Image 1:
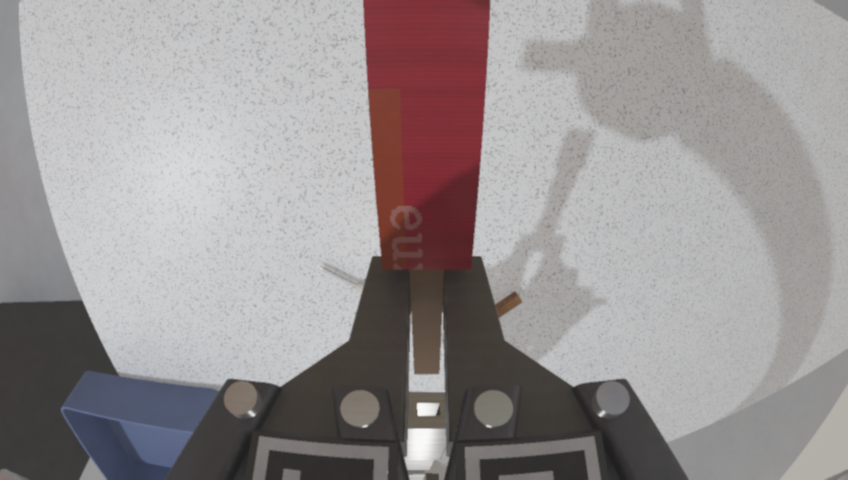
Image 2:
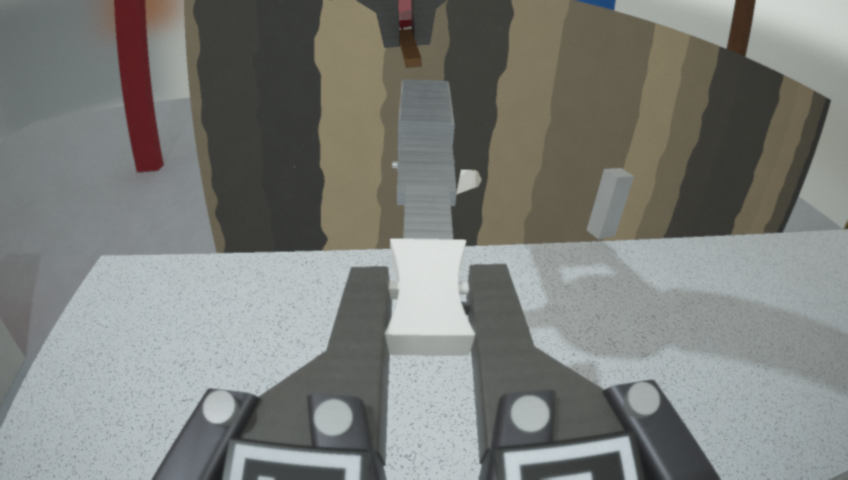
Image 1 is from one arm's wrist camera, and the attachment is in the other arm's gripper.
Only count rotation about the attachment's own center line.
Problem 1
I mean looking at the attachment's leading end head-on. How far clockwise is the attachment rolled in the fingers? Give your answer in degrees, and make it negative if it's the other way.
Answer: -3
